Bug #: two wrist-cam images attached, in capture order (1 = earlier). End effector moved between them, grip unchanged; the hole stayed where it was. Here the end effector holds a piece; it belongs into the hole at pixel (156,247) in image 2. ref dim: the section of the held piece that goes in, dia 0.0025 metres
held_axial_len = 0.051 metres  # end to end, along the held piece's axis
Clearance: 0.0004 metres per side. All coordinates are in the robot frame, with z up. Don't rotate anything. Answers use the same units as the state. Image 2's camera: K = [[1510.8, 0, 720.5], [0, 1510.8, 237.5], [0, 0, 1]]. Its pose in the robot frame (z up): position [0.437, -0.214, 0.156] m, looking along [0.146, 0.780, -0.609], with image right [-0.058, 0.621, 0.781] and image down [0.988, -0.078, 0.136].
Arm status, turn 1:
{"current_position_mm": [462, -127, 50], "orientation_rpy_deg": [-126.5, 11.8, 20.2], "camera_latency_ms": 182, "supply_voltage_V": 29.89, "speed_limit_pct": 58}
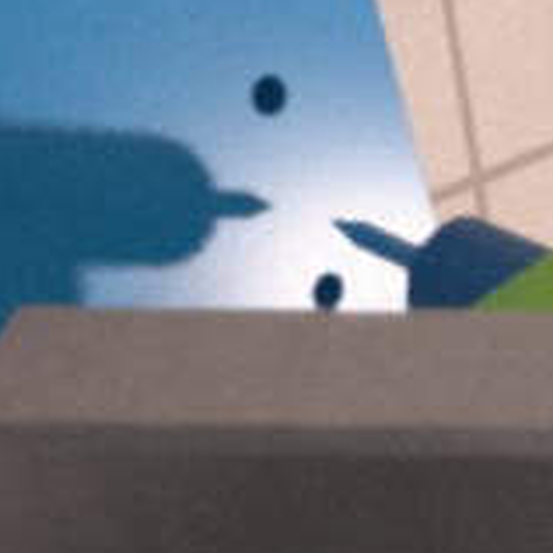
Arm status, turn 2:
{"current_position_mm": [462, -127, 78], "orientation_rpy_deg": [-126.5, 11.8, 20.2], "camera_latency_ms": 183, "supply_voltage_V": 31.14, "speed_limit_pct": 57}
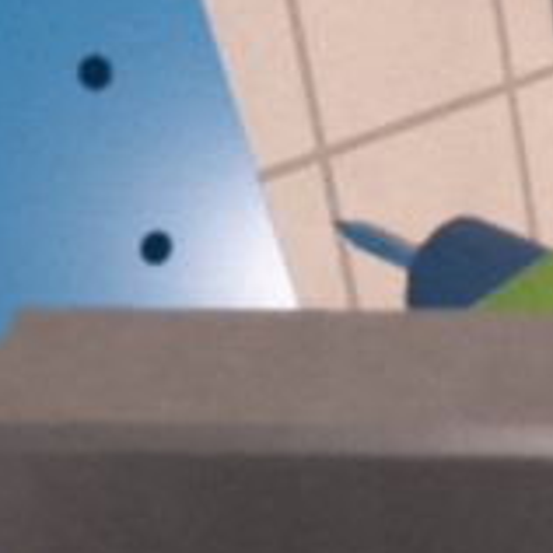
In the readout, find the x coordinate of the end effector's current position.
462

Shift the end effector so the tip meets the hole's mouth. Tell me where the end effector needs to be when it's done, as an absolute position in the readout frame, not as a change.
[469, -124, 46]

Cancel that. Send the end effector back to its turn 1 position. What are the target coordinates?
[462, -127, 50]

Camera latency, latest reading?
183 ms
